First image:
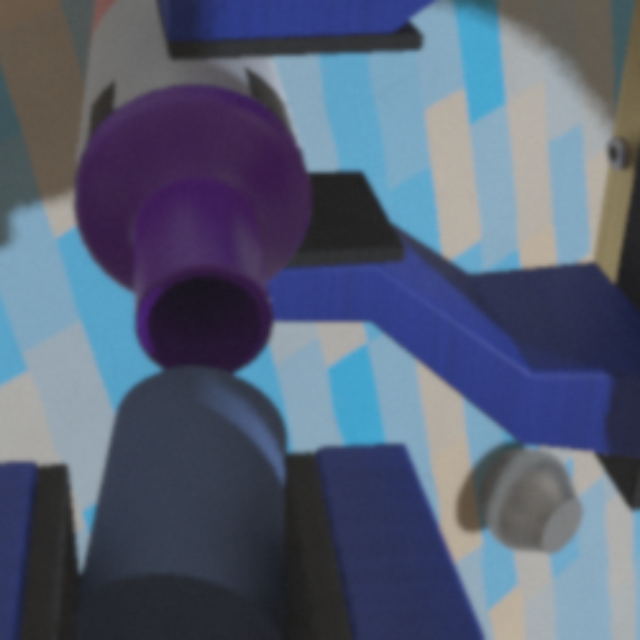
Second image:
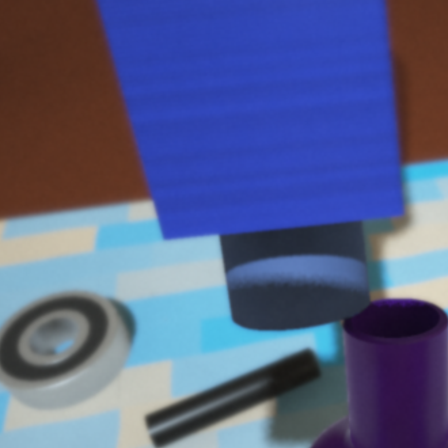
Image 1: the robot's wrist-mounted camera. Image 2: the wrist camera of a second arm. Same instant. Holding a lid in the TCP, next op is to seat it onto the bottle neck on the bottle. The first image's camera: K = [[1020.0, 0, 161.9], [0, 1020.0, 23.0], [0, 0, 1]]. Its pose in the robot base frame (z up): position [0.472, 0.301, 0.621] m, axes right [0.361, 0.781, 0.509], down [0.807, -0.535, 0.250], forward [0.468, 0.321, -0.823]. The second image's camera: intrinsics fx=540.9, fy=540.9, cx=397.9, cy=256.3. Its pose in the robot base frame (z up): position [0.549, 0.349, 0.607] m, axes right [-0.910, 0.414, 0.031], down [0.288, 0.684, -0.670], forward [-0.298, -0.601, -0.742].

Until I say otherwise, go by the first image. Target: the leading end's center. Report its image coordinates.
(200, 432)
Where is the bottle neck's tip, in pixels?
(204, 325)
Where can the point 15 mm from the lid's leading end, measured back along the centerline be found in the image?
(183, 588)
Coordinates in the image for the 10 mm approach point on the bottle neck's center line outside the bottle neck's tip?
(212, 408)
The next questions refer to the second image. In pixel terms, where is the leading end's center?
(302, 309)
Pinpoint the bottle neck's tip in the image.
(395, 317)
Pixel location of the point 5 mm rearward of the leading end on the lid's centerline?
(297, 265)
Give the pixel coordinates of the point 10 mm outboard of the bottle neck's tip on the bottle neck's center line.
(392, 230)
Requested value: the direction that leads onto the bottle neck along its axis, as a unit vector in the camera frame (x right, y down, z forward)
[0.03, 0.95, 0.32]
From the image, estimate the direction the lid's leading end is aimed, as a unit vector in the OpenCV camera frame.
[0.09, 0.98, 0.18]
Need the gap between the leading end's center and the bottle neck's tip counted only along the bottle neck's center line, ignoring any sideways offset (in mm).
1 mm
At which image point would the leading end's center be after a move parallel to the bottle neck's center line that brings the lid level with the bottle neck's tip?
(303, 319)
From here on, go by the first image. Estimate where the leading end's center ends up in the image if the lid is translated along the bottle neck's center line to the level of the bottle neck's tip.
(199, 421)
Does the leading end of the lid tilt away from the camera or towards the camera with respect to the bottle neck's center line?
towards
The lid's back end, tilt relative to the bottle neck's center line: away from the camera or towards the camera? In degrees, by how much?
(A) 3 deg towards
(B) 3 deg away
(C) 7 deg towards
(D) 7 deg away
B
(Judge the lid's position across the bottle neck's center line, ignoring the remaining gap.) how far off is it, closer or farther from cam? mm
farther, 10 mm
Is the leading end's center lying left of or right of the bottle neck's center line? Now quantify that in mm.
left, 1 mm
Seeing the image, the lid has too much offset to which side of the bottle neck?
The left
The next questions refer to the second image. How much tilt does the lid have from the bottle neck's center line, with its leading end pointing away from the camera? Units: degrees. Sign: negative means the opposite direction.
-8
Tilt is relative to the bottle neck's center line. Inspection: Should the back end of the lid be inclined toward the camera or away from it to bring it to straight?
The back end should be inclined 8° toward the camera.
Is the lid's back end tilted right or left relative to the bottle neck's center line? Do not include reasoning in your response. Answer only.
left
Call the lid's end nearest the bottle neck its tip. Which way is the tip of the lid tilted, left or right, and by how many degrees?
Right, 2 degrees
